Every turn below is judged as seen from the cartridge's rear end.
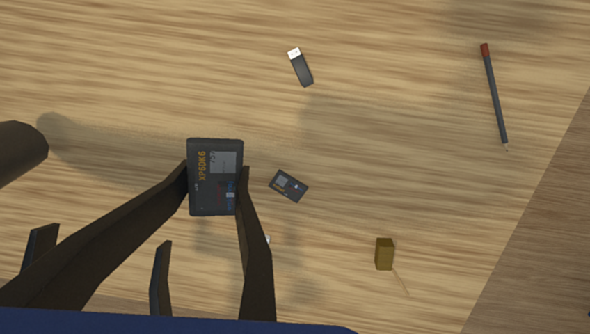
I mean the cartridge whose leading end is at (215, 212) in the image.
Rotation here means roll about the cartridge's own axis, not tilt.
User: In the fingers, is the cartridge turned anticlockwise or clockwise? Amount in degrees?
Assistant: Anticlockwise, 12 degrees
